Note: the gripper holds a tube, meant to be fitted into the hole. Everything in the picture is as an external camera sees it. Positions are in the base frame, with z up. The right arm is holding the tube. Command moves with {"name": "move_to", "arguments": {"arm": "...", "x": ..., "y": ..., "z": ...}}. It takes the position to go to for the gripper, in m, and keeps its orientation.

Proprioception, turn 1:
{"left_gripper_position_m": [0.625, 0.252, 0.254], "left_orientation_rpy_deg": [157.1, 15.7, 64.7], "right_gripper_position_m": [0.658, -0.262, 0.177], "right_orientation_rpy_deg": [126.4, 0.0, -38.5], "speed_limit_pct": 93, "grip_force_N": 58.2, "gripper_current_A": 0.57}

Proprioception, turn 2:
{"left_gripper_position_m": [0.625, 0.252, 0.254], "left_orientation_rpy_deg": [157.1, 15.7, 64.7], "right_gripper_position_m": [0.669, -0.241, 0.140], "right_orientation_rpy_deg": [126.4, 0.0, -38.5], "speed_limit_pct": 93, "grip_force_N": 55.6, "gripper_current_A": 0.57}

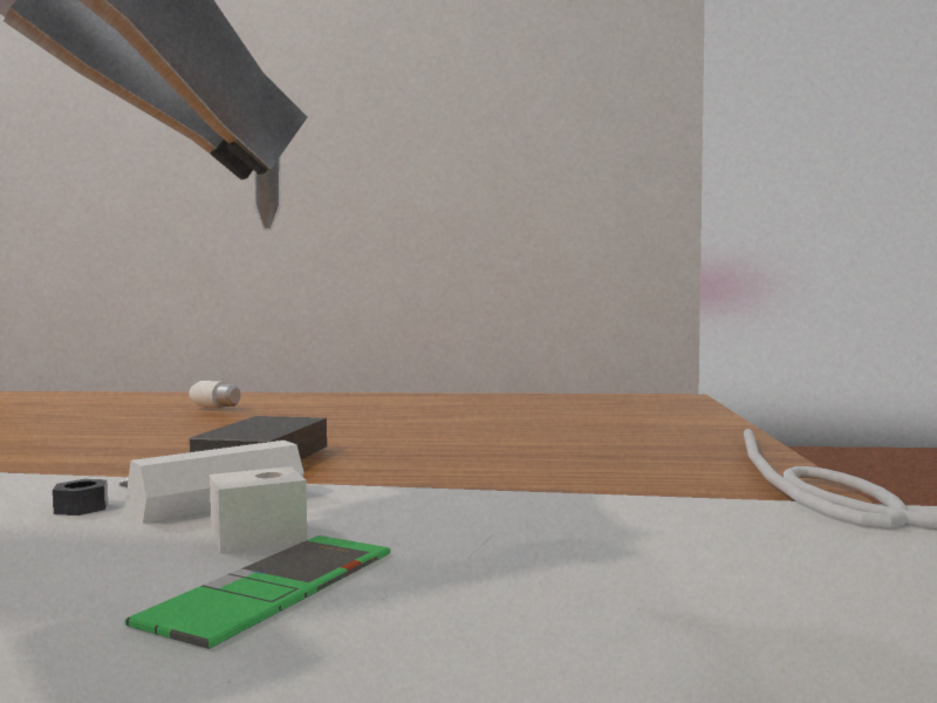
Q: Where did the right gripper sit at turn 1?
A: [0.658, -0.262, 0.177]
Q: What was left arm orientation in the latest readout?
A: [157.1, 15.7, 64.7]
